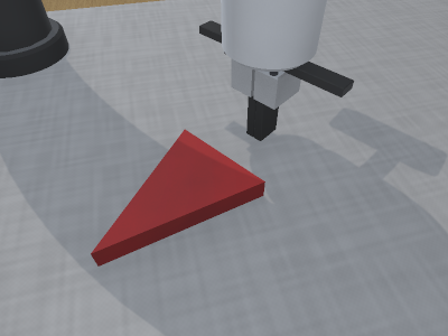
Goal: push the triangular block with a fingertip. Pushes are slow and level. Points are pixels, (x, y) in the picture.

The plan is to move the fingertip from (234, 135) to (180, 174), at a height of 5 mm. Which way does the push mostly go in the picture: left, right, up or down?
left

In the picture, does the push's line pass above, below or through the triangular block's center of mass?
Above it

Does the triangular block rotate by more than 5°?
Yes.
